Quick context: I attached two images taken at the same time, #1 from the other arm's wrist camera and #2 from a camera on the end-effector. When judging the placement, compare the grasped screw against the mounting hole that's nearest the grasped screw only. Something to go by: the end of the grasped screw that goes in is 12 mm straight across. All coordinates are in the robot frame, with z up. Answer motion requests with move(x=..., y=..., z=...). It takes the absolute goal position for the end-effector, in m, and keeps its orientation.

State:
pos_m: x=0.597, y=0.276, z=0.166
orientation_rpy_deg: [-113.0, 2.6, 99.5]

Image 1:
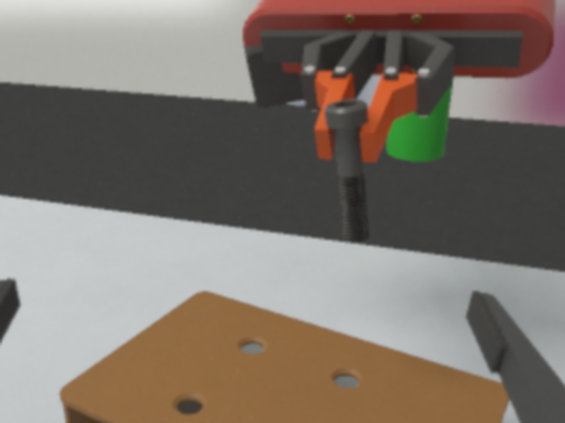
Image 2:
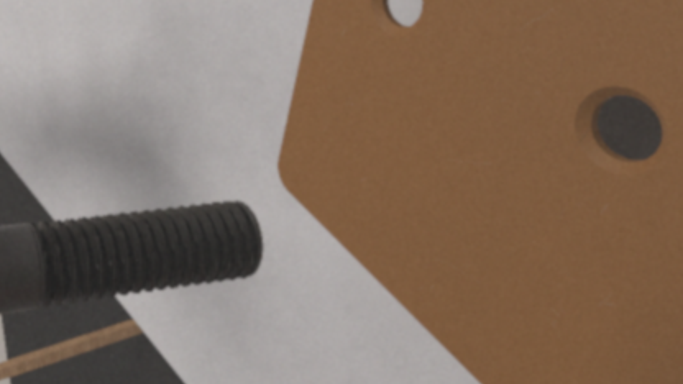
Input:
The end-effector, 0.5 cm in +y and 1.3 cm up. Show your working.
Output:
Now at x=0.597, y=0.276, z=0.166
Move by x=0.000, y=0.005, z=0.013
x: 0.597 + 0.000 = 0.597
y: 0.276 + 0.005 = 0.281
z: 0.166 + 0.013 = 0.179
=> move(x=0.597, y=0.281, z=0.179)
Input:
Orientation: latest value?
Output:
[-113.0, 2.6, 99.5]
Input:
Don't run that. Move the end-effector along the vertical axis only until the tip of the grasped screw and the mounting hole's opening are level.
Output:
move(x=0.597, y=0.276, z=0.085)
